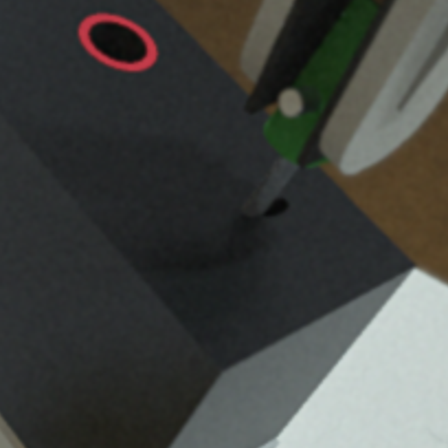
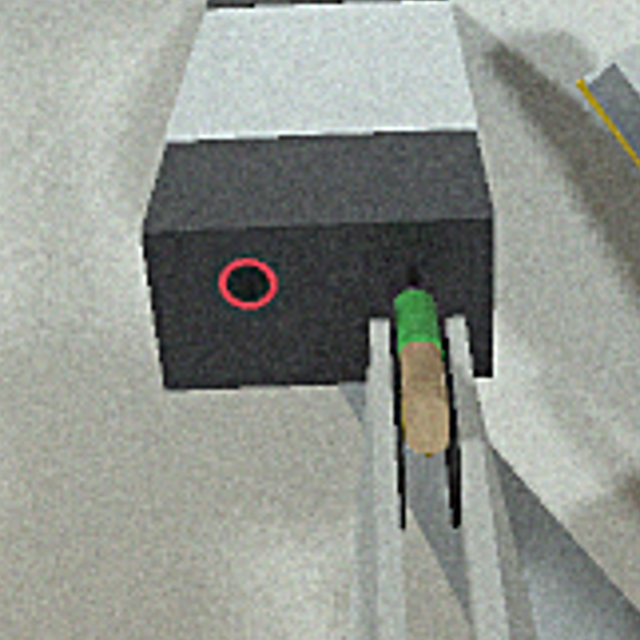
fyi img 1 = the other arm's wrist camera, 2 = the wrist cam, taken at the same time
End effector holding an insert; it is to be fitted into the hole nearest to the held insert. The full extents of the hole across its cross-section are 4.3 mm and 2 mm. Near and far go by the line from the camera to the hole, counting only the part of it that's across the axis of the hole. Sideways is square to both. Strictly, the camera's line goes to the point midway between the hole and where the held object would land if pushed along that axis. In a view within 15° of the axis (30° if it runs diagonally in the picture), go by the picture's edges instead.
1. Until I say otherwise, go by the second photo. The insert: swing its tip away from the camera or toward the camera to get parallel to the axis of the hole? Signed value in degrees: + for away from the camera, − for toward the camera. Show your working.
Tip at (411, 296)
30 mm back along its center line: (423, 388)
If it were straight, that would be at (423, 420)
The difference has a component of 29.5 px toward the camera
At about 6.22 px/mm, that's 29.5 / 6.22 = 4.7 mm
Its rear end leans asin(4.7 / 30) = 9° that way, so its tip points away from the camera
Final answer: -9
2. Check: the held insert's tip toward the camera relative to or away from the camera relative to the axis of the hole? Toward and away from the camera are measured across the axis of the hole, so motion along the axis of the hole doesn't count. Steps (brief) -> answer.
The second photo: tip at (411, 296), hole at (413, 276)
The first photo: tip at (253, 209), hole at (273, 207)
Let g be the gap along the axis, d the offset away from the second photo's camera, and s the offset to the right in the second photo
s ≈ -0.5 mm
In the second photo it looks 2.9 mm out along the axis: 0.52 g + 0.85 d = 2.9
In the first photo it looks -1.2 mm out along the axis: 0.78 g - 0.59 d - 0.2 s = -1.2
Solving: g = 0.6 mm, d = 3.0 mm
Final answer: away
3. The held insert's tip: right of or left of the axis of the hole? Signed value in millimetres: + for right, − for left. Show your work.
Tip at (411, 296), hole at (413, 276)
Gap along the axis ≈ 0.6 mm
Pushed straight in, it lands at (411, 294)
Its miss has a component of 3.3 px left
Scale that way ≈ 6.72 px/mm
Offset = 3.3 / 6.72 = 0.5 mm
Final answer: -0.5
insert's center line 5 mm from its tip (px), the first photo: (281, 171)
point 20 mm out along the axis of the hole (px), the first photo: (374, 49)
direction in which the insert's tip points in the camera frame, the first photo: [-0.42, 0.66, 0.62]
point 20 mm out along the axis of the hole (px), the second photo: (420, 353)
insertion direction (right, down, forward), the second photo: [-0.08, -0.54, 0.84]
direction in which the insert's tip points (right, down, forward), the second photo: [-0.09, -0.40, 0.91]
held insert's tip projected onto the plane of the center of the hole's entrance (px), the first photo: (250, 214)
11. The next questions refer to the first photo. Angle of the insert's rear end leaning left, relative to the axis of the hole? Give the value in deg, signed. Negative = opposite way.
-4
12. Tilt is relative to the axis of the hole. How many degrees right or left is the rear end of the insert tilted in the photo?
4° right.
